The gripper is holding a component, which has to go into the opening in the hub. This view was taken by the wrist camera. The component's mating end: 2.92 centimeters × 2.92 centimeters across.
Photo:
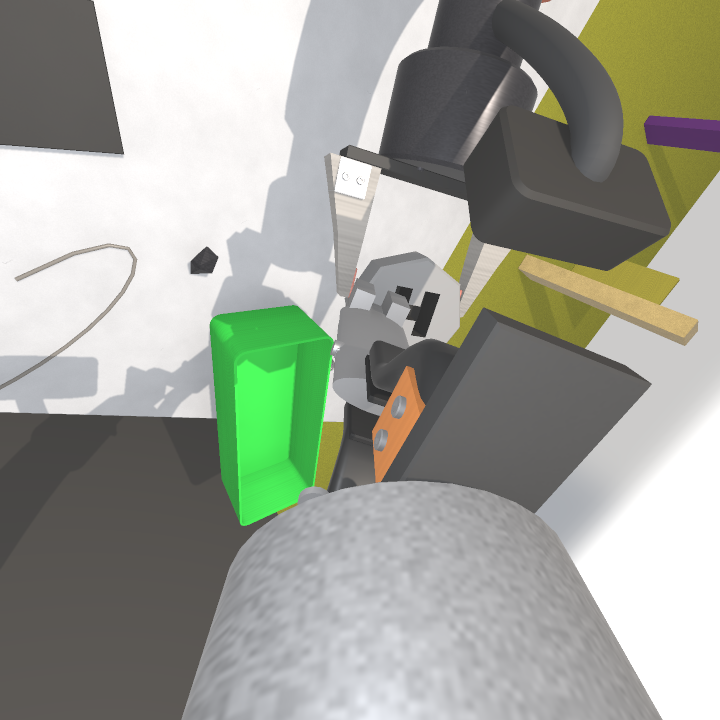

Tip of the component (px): [371, 310]
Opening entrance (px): [411, 312]
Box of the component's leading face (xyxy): [340, 280, 402, 337]
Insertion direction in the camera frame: [-0.24, -0.45, 0.86]
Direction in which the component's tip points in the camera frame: [-0.01, -0.46, 0.89]
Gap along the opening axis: 11.6 mm
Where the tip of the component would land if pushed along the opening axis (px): [366, 303]
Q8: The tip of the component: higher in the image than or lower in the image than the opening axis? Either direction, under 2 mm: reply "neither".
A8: Higher
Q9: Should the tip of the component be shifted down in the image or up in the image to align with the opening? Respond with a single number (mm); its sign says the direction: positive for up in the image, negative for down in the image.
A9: -8.4
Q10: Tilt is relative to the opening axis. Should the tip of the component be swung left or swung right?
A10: It should be swung left.
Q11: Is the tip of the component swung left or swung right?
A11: It's swung right.
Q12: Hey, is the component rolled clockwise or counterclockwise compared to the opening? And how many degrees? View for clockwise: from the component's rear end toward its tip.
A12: Clockwise, 7°
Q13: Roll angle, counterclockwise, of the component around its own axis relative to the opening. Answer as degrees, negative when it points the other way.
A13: -7
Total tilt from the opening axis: 13°
